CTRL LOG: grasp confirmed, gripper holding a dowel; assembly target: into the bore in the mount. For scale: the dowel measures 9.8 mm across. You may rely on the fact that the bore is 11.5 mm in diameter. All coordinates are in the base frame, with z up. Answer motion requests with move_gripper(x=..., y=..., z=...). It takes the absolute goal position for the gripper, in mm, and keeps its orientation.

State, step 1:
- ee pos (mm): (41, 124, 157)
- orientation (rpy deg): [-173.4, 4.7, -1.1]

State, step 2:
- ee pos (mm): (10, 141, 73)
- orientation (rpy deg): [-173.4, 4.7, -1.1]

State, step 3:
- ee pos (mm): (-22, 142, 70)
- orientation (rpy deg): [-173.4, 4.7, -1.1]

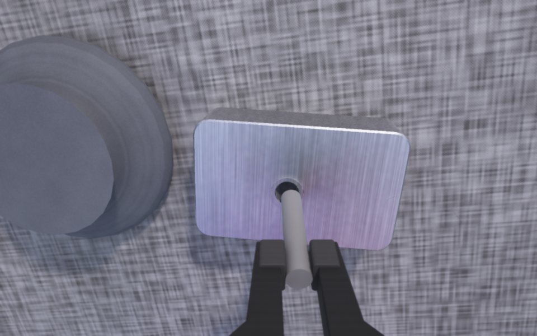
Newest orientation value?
[-173.4, 4.7, -1.1]
